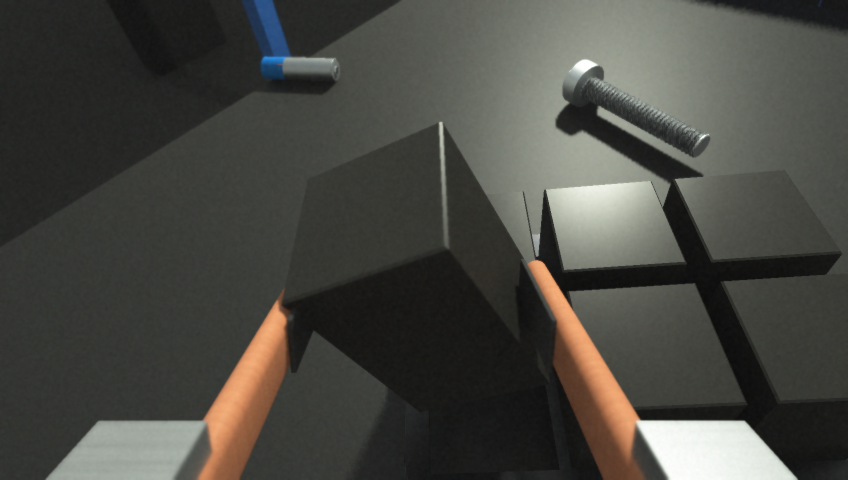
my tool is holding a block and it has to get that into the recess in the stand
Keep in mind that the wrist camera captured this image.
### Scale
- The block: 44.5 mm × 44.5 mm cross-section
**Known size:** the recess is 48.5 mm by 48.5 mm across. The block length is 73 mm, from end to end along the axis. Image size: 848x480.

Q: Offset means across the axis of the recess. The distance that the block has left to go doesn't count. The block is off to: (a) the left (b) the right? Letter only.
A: a
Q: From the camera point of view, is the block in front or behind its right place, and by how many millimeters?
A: Behind, 5.9 mm
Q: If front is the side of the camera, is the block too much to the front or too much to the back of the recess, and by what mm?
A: Too much to the back, 5.9 mm.
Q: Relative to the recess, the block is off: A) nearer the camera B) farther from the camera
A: B
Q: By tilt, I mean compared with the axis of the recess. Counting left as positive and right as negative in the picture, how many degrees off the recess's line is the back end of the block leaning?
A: 21°
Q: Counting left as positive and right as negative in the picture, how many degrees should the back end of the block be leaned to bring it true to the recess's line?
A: -21°
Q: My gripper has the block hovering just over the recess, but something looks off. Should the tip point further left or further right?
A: Further left.
